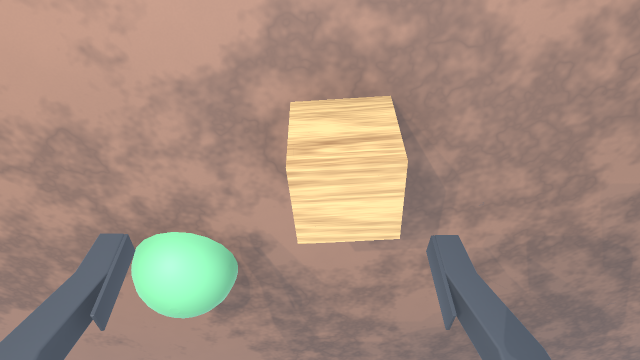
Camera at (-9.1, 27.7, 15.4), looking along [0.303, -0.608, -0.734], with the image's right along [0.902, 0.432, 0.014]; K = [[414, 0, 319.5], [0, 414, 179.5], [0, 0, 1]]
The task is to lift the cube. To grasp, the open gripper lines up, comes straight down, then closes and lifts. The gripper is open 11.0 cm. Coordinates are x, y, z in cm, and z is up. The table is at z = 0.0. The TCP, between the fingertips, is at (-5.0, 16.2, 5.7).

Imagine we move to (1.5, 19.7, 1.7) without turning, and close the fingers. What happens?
A finger hits the cube on the way in.

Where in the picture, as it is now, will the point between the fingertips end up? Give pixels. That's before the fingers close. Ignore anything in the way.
(453, 163)

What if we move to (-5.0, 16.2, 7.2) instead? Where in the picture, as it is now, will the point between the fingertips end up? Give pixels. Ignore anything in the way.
(279, 276)

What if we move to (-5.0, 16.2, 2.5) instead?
(285, 184)
